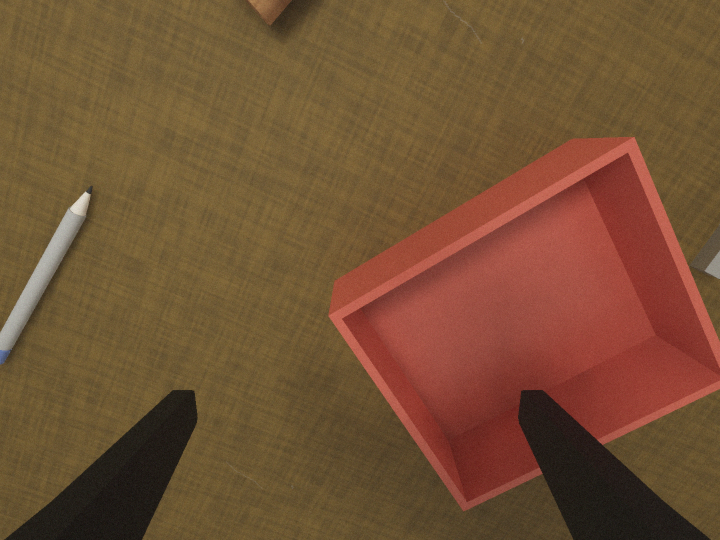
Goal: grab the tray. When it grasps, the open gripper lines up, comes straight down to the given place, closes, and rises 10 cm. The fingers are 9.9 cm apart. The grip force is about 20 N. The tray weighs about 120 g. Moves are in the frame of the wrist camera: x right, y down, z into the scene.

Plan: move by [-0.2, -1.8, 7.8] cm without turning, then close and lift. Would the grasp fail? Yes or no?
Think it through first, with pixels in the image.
Open fingertips: [253, 316] and [455, 316]
Their height above the table: 1.7 cm
Way in: clear.
The fingers overlap it by 3.0 cm from their tips.
Width at the pads: 1.6 cm
Once gripped, the pads press on it head-on.
Weight: about 120 g
Center of mass: [512, 320], 7.8 cm horizontally from the middle of where it's gripped
The pads can hold that.
Answer: No

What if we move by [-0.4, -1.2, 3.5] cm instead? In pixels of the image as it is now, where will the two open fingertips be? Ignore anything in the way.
[221, 345] and [476, 345]

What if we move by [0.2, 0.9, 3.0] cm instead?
[233, 402] and [495, 402]

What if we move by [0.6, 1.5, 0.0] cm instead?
[215, 454] and [538, 453]

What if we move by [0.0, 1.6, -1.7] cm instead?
[170, 486] and [544, 486]
